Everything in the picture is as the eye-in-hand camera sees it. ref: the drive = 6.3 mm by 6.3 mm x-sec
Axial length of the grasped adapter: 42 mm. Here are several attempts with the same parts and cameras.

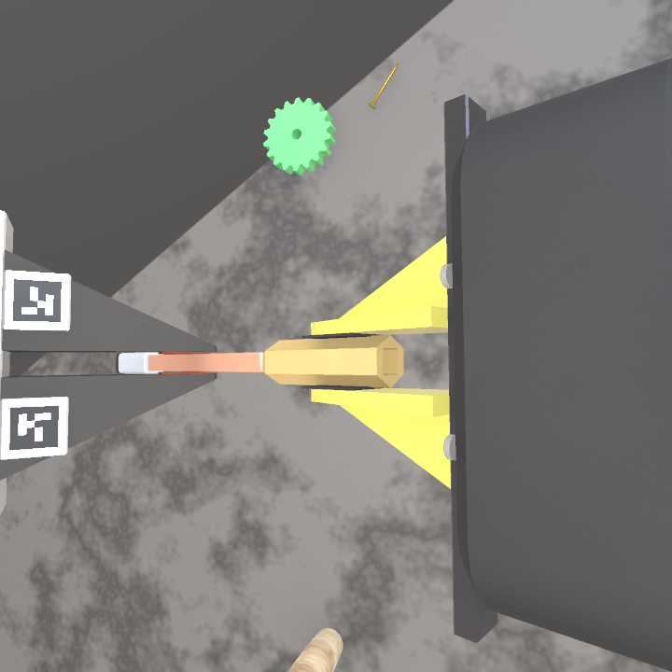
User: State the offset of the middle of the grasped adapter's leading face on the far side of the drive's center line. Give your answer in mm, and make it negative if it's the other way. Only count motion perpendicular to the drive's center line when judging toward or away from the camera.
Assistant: 0.0

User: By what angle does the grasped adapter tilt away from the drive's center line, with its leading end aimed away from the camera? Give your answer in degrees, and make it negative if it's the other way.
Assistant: 0.0

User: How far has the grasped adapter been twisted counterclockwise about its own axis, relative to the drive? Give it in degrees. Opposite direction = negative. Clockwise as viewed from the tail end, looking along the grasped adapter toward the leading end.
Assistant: 0.0

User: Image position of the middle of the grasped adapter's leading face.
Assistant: (278, 362)

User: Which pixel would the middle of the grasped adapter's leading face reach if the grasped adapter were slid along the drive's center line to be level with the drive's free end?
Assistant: (269, 362)

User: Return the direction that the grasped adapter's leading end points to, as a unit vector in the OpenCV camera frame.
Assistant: [-0.75, 0.04, 0.66]

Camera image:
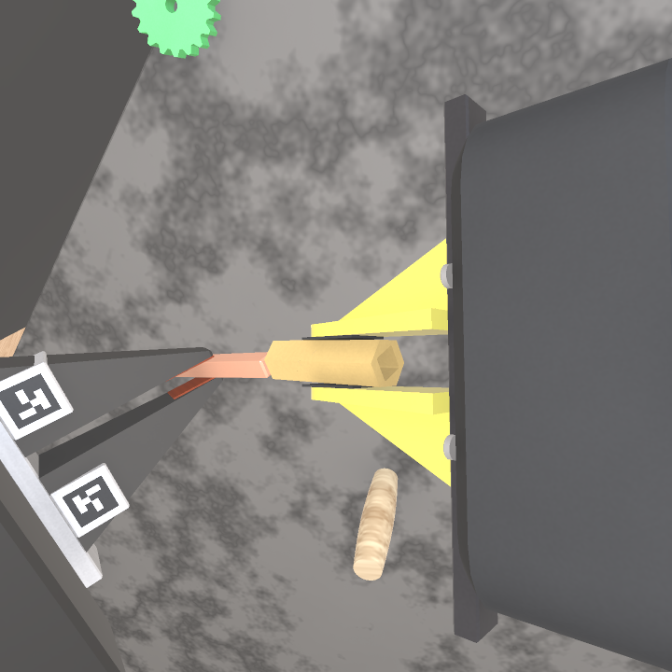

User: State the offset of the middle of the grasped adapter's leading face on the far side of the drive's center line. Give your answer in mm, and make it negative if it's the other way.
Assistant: -0.8

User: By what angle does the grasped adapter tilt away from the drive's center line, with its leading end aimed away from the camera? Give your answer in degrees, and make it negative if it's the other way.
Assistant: 3.5

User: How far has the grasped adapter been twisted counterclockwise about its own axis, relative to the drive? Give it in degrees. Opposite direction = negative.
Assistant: 1.6

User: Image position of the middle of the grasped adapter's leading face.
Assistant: (280, 359)

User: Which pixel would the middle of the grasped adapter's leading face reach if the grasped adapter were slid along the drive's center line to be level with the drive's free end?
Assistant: (268, 359)

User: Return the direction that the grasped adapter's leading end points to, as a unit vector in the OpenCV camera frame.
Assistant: [-0.72, 0.01, 0.69]

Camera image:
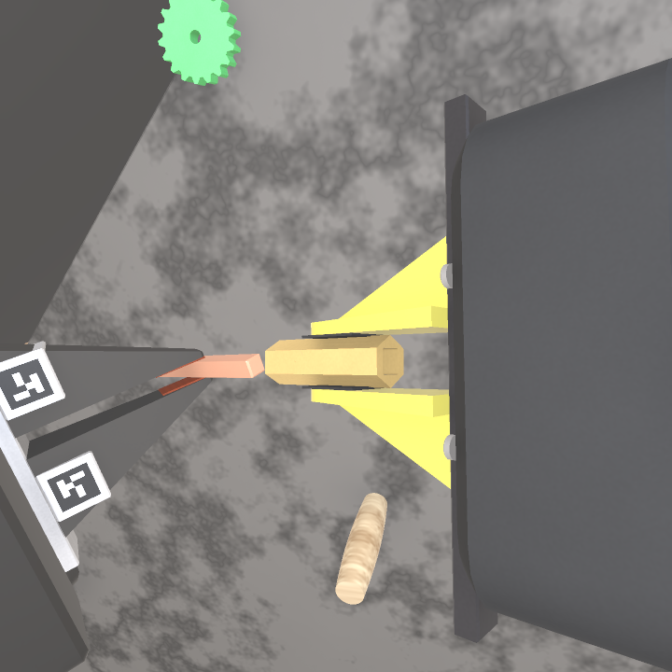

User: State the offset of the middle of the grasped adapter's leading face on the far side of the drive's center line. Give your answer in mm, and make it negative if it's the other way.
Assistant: -3.3

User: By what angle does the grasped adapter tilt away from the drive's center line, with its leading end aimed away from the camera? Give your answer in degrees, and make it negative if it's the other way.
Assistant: 0.3

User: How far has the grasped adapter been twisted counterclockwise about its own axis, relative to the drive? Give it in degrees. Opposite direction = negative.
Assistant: -24.0

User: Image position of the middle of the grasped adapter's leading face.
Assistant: (278, 362)

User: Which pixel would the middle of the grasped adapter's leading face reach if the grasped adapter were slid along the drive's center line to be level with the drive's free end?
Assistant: (248, 362)

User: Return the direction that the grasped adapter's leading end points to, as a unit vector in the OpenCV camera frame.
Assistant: [-0.75, 0.04, 0.66]

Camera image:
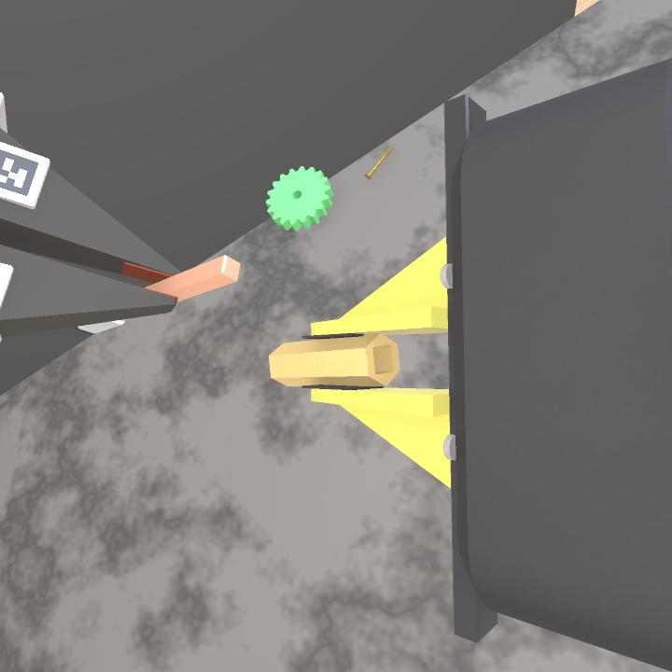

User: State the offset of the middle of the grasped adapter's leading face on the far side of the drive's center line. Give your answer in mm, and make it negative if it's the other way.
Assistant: 6.2

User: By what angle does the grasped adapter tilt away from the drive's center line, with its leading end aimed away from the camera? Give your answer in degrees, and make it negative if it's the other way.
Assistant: 10.5

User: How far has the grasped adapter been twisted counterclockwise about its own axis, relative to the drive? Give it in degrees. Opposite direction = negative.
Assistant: 21.5

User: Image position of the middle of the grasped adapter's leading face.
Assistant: (284, 364)

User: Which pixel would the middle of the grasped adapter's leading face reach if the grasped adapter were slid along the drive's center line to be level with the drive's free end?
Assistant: (275, 366)

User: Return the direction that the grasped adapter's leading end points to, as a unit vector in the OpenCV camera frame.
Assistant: [-0.66, 0.07, 0.75]
